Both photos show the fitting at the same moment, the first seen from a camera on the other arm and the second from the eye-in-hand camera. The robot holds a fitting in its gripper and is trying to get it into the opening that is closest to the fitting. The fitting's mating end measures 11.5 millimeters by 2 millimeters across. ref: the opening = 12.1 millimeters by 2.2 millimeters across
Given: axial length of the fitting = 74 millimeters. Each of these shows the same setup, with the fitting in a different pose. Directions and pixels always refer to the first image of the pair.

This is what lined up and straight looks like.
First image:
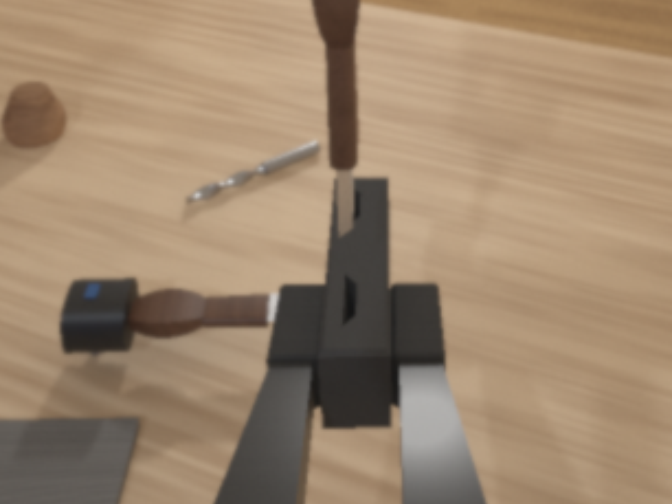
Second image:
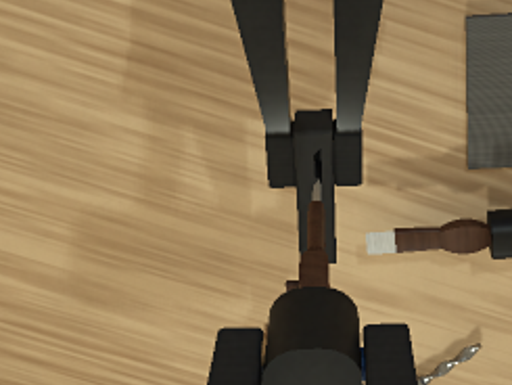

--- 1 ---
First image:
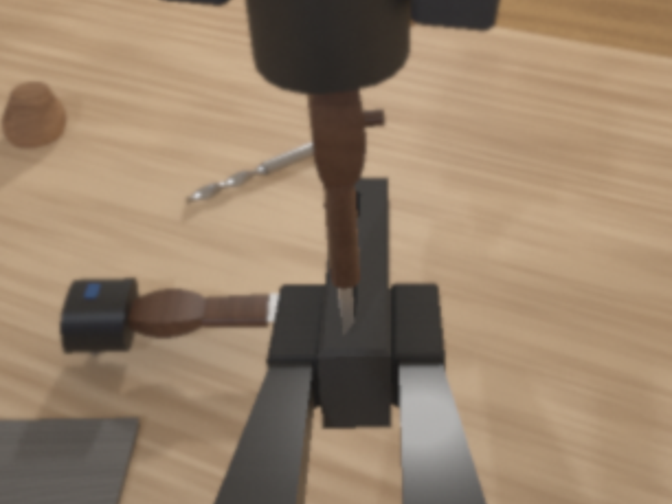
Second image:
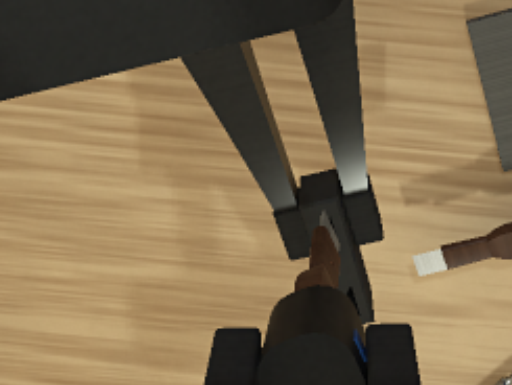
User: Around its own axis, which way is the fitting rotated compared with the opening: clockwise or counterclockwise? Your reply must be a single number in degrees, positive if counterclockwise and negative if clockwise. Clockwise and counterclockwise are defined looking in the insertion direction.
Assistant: 9

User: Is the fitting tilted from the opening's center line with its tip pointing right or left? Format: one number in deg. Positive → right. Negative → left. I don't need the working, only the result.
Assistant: 1

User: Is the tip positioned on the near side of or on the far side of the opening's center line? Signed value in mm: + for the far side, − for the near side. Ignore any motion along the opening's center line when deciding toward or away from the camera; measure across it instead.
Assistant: -5.8

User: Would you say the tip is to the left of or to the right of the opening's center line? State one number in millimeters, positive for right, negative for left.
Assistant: -0.8
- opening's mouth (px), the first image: (350, 299)
